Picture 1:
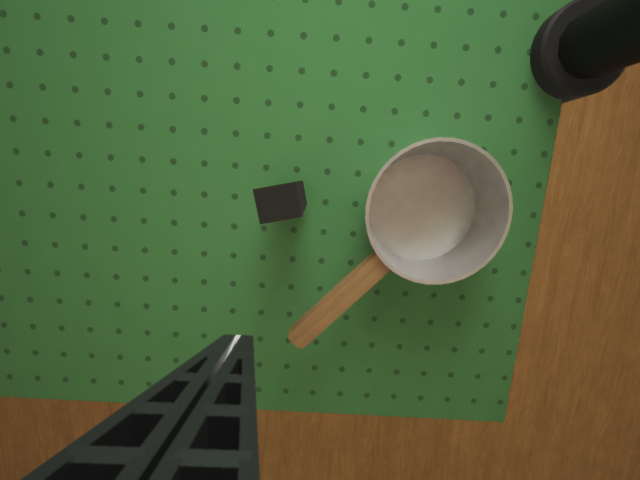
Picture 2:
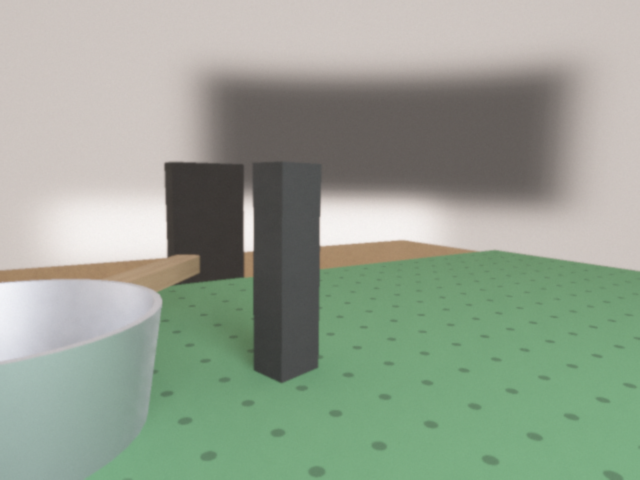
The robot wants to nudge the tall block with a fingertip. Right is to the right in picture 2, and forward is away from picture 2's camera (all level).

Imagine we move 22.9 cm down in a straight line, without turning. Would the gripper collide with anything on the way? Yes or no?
No
